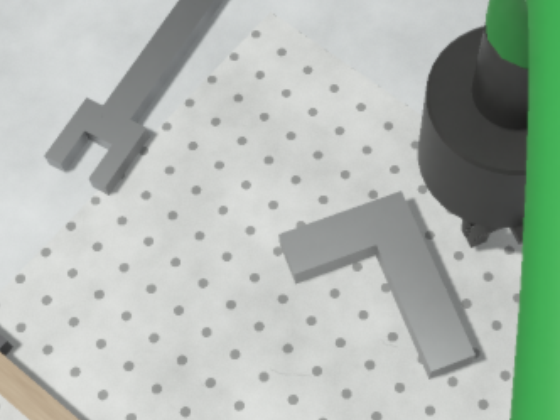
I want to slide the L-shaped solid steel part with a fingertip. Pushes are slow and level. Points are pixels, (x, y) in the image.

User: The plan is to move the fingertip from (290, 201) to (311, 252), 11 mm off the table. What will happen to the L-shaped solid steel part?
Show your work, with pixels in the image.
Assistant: In the image, it goes mostly down.
The center of mass is at (386, 270).
The push's line passes left of the center of mass.
Pushing down, left of the center of mass, turns it counterclockwise.
Answer: It slides, and turns counterclockwise by about 15° (seen from above).
